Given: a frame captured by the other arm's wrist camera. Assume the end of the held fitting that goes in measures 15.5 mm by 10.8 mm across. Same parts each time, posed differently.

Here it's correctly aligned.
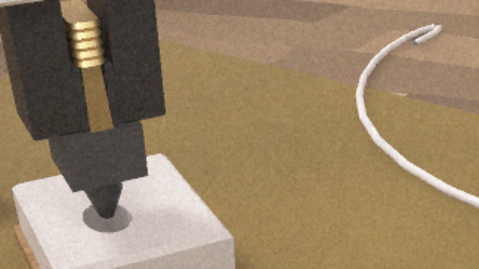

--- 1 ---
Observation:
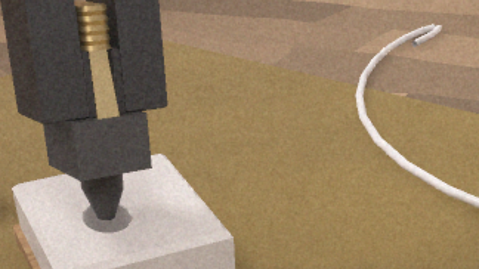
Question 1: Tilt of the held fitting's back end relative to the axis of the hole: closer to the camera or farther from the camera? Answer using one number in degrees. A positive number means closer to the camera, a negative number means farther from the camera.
-13

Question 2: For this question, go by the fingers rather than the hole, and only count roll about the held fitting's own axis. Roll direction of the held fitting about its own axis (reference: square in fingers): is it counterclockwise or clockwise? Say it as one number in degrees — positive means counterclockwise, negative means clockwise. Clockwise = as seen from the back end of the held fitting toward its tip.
0

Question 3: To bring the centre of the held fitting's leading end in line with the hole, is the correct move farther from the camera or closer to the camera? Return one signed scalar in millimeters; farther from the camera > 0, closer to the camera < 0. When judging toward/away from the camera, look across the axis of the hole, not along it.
+2.8
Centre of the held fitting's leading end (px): x=106, y=217

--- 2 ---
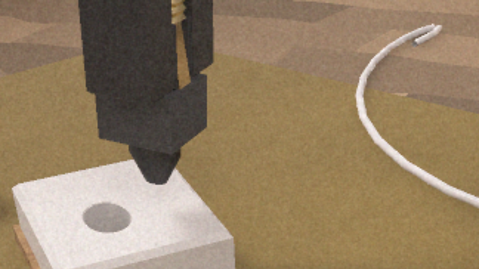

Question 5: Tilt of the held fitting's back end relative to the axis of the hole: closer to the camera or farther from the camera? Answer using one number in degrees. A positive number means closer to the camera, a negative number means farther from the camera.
-1

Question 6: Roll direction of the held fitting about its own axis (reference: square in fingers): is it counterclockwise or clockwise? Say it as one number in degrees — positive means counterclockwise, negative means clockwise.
0

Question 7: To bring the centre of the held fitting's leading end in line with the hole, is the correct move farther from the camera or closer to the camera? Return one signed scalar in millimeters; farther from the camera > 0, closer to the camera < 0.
-2.3
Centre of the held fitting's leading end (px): x=156, y=180

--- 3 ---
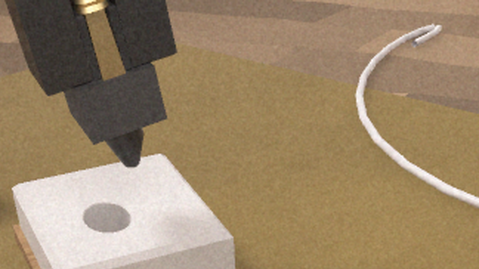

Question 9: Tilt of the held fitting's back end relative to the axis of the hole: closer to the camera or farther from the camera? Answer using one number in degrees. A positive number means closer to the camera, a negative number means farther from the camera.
+2

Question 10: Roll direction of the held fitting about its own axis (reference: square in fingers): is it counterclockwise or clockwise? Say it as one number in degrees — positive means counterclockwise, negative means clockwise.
0

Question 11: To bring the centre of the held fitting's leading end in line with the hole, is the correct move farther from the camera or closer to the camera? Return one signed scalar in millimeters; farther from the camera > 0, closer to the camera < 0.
-4.4
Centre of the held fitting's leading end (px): x=131, y=162

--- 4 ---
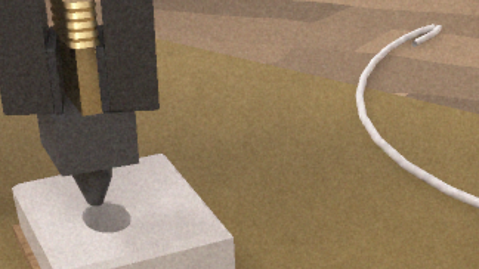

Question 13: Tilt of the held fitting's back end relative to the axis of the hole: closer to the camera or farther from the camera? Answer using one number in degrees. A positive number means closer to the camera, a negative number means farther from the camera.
-1

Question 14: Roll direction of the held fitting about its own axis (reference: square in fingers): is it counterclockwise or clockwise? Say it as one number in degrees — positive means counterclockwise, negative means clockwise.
+16

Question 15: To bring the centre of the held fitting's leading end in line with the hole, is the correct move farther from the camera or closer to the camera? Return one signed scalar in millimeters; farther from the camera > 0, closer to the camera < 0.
+0.7
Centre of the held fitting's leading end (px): x=94, y=200

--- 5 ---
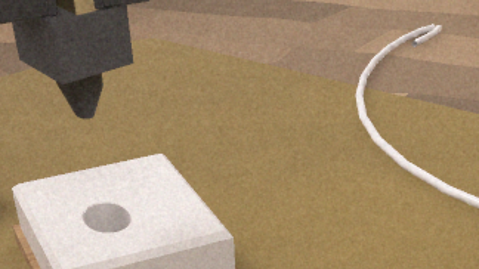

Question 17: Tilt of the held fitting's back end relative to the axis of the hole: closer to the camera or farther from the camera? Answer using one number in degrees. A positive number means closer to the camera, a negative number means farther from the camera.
0

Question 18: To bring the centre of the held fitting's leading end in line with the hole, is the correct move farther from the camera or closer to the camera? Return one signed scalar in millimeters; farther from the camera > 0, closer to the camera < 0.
-5.0
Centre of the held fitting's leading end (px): x=84, y=114
